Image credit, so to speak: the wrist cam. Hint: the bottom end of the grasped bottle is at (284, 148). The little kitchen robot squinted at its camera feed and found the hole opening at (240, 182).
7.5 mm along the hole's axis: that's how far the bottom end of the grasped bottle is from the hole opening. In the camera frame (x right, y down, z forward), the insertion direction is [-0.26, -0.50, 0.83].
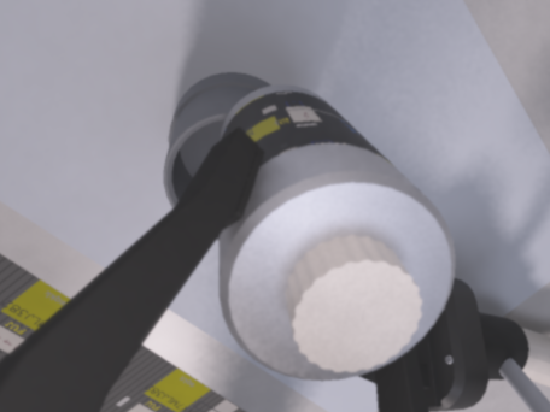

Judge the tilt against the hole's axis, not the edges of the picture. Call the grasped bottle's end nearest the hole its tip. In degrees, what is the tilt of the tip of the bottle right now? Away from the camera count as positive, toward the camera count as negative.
+5°
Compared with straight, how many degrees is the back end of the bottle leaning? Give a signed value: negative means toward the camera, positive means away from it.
-5°
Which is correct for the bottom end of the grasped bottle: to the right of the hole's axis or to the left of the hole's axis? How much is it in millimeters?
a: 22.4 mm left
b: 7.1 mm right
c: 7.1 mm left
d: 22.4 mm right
d
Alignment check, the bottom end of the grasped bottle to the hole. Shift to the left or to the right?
Left
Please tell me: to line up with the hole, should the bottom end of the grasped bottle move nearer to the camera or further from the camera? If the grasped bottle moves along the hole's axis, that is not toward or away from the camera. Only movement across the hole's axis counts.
Further
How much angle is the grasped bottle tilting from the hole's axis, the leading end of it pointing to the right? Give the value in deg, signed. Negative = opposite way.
-1
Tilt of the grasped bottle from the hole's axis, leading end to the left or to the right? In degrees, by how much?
Left, 1 degree
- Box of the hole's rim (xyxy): [171, 119, 304, 237]
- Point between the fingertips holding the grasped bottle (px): (325, 227)
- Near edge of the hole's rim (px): (228, 120)
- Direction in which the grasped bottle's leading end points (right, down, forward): [-0.28, -0.42, 0.86]
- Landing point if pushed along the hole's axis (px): (283, 143)
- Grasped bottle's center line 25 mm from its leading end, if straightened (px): (290, 169)
